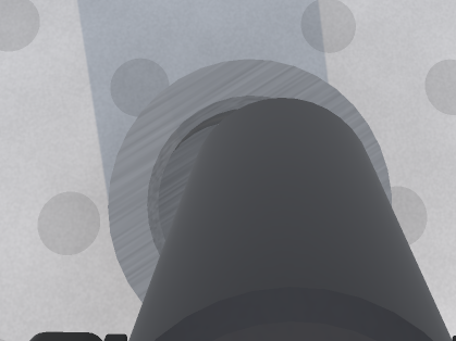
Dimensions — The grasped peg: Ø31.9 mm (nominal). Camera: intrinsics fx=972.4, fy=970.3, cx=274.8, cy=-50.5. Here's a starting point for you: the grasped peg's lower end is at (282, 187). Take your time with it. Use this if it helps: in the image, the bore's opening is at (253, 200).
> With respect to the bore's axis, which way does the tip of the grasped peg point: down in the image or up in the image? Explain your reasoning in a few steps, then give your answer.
Tip at (282, 187)
50 mm back along its center line: (286, 287)
If it were straight, that would be at (343, 171)
The difference has a component of 116.0 px down in the image
At about 8.35 px/mm, that's 116.0 / 8.35 = 13.9 mm
Its tail end leans asin(13.9 / 50) = 16° that way, so its tip points up in the image
So: Up
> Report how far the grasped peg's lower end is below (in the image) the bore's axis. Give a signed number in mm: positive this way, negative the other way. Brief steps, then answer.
Tip at (282, 187), bore at (253, 200)
Gap along the axis ≈ 6.0 mm
Pushed straight in, it lands at (277, 188)
Its miss has a component of 12.4 px up in the image
Scale that way ≈ 5.72 px/mm
Offset = 12.4 / 5.72 = 2.2 mm
So: -2.2
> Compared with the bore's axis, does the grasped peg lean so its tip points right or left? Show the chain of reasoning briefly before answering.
Tip at (282, 187)
50 mm back along its center line: (286, 287)
If it were straight, that would be at (343, 171)
The difference has a component of 55.2 px left
At about 7.91 px/mm, that's 55.2 / 7.91 = 7.0 mm
Its tail end leans asin(7.0 / 50) = 8° that way, so its tip points right
So: Right
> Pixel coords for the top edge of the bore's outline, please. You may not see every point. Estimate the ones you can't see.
(253, 106)
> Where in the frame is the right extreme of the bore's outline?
(344, 200)
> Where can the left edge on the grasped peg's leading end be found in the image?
(202, 183)
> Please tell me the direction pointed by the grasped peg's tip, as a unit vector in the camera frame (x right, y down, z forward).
[0.00, 0.00, 1.00]
